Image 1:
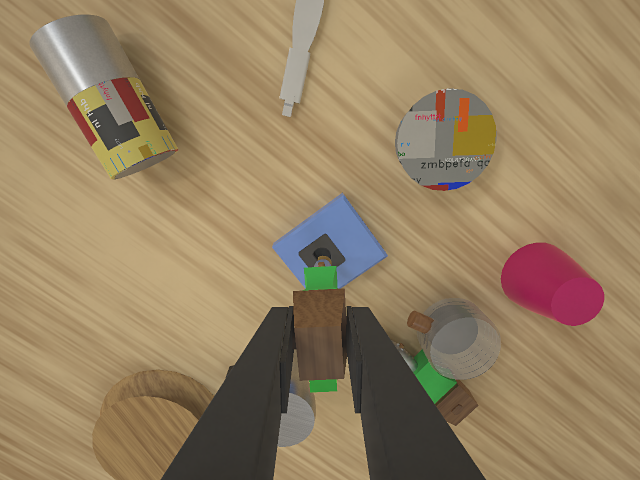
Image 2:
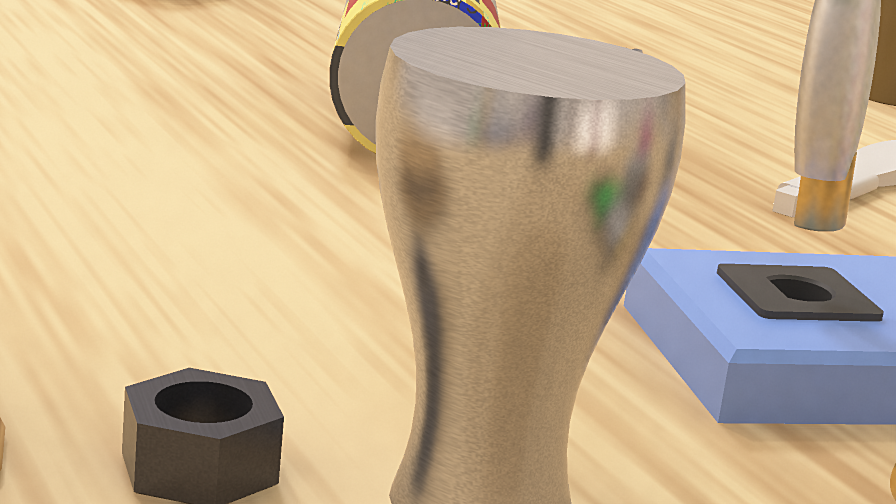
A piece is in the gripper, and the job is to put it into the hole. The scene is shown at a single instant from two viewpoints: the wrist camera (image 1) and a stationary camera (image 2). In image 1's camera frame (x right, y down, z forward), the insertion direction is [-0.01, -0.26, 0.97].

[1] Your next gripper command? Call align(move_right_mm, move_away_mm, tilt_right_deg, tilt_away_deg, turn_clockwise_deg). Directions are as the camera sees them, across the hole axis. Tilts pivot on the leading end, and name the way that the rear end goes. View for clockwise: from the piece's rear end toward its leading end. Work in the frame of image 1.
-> align(-0.5, -0.1, 2, -2, -32)
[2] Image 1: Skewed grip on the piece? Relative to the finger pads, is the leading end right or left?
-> Right
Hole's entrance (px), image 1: (321, 257)
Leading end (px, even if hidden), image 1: (323, 263)
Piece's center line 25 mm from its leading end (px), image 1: (322, 284)
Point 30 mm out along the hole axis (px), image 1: (323, 278)
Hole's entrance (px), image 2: (798, 287)
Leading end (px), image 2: (814, 222)
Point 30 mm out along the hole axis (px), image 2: (838, 80)
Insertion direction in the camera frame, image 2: [-0.11, 0.94, 0.33]
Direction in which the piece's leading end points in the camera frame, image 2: [-0.07, 0.94, 0.34]
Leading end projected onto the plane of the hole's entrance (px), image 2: (802, 288)
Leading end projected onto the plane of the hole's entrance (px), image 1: (322, 257)
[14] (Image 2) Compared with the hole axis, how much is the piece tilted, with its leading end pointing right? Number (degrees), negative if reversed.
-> 2
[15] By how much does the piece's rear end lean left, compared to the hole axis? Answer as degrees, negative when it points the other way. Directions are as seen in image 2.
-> 2
